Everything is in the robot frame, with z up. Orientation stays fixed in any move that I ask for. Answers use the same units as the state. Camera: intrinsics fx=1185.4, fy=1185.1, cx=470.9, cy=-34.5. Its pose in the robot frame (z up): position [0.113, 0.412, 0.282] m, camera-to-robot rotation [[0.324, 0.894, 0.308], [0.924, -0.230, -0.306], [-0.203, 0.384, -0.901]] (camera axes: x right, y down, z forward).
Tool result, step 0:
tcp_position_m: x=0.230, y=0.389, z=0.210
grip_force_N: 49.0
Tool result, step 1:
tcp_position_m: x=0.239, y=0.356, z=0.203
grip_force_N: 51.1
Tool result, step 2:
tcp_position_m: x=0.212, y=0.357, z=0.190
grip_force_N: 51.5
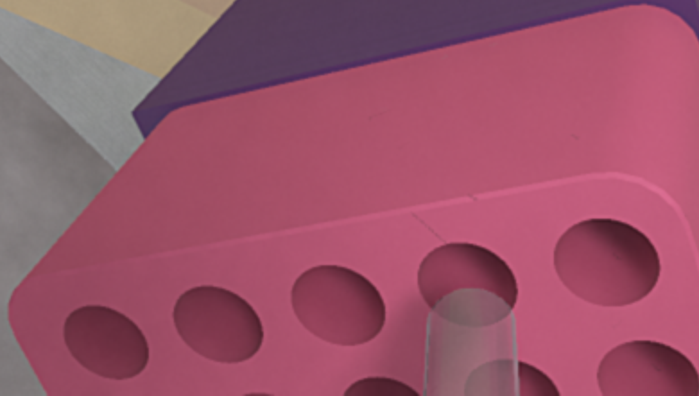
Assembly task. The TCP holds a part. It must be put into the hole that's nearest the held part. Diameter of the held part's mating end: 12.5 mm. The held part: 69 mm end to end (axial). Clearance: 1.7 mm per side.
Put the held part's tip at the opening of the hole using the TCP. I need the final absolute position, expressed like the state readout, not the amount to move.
x=0.216, y=0.352, z=0.175
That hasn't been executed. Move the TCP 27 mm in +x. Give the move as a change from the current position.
x=0.027, y=0.000, z=0.000
